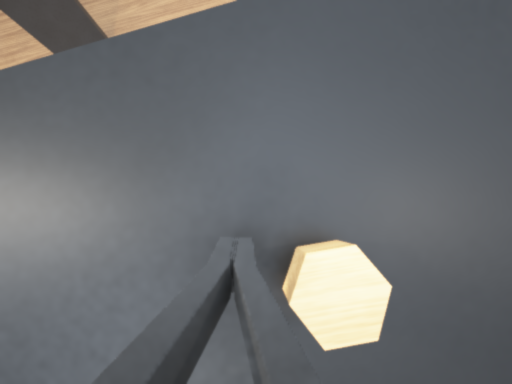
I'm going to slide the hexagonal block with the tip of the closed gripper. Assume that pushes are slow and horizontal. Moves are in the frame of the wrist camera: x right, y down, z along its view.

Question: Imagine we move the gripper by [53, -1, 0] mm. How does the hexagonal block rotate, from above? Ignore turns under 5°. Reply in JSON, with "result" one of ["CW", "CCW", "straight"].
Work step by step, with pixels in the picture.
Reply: The push goes from [236, 253] to [328, 251].
In the picture, it goes mostly right.
The center of mass is at [331, 287]. Projected to the push's height, it's at [335, 291].
The push's line passes above the center of mass.
Pushing right, above the center of mass, turns it clockwise.
Answer: {"result": "CW"}
